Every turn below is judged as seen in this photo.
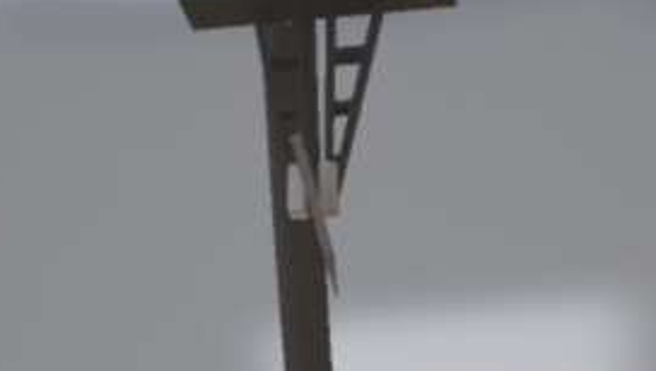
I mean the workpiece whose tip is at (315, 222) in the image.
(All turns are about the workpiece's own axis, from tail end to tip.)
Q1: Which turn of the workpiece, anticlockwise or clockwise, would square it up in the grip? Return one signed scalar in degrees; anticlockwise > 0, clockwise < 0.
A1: -11
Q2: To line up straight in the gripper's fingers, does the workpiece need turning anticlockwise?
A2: No
